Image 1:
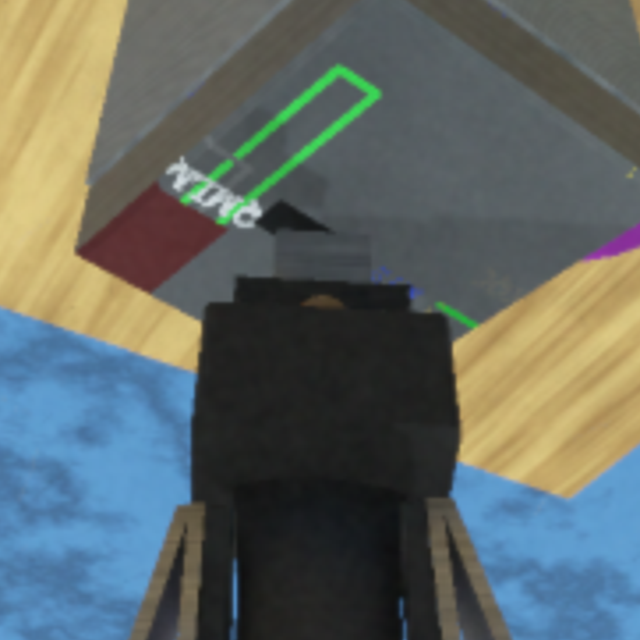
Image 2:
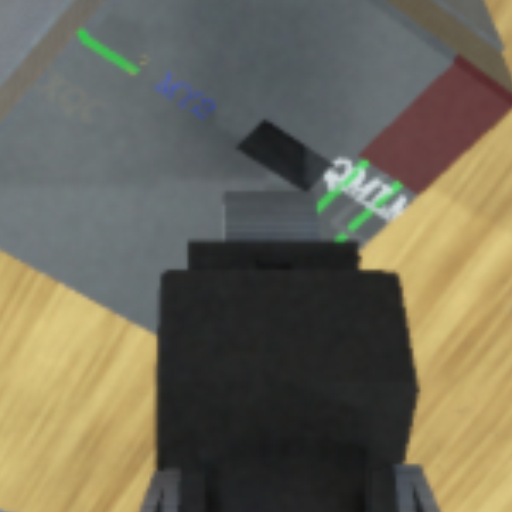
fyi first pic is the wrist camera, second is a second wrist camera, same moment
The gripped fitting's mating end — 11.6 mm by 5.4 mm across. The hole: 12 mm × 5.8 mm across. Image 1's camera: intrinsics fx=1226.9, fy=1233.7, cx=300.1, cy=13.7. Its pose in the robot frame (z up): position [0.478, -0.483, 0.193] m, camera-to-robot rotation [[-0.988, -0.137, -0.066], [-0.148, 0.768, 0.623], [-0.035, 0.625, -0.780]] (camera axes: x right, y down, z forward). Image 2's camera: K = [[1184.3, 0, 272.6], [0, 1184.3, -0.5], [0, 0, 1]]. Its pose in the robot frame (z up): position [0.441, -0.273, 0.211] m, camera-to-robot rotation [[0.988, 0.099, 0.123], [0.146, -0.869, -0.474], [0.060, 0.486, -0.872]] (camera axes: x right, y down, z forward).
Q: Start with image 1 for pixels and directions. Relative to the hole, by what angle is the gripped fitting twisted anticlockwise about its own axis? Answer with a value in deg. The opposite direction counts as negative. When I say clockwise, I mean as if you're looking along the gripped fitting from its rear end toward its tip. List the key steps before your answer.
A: Across its tip, its midline runs from (276, 245) to (365, 249)
Matched to the hole, that would run from (287, 225) to (354, 269)
So it's rolled about 37° anticlockwise
Answer: +37
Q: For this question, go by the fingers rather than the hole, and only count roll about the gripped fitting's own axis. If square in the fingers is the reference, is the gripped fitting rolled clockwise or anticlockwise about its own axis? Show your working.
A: Across its tip, its midline runs from (276, 245) to (365, 249)
Square in the fingers, that would run from (276, 247) to (365, 247)
So it's rolled about 4° clockwise
Answer: clockwise
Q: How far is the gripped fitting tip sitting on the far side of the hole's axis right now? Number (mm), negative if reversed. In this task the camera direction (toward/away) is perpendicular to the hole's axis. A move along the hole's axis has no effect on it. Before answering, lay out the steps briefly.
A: Image 1: tip at (321, 247), hole at (301, 232)
Image 2: tip at (268, 206), hole at (285, 156)
Let g be the gap along the axis, d the offset away from image 1's camera, and s the offset to the right in image 1
s ≈ 2.5 mm
In image 1 it looks 1.7 mm out along the axis: 0.75 g + 0.66 d - 0.01 s = 1.7
In image 2 it looks 5.9 mm out along the axis: 0.6 g - 0.79 d - 0.09 s = 5.9
Solving: g = 5.5 mm, d = -3.6 mm
Answer: -3.6
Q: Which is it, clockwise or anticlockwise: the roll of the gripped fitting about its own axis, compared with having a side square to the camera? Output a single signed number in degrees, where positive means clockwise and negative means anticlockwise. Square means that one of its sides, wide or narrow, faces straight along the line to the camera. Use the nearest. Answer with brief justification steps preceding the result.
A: Across its tip, its midline runs from (276, 245) to (365, 249)
Square to the camera, that would run from (276, 247) to (365, 247)
So it's rolled about 3° clockwise
Answer: +3
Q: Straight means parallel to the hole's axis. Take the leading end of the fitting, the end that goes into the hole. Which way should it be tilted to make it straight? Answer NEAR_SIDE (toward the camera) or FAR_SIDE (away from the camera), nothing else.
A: NEAR_SIDE
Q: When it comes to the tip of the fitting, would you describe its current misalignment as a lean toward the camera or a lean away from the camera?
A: Away
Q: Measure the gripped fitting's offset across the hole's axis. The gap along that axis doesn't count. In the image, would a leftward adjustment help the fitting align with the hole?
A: Yes
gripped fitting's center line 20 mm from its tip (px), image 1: (320, 375)
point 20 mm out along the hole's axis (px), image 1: (296, 364)
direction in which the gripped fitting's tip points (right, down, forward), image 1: [0.02, -0.54, 0.84]
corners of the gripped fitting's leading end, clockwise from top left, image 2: (225, 190), (313, 191), (310, 220), (224, 220)
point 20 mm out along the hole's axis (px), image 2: (297, 261)
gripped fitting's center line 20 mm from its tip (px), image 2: (275, 333)
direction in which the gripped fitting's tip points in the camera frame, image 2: [-0.04, -0.58, 0.82]
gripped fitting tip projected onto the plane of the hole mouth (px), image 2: (265, 179)
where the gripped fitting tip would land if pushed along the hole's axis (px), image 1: (322, 213)
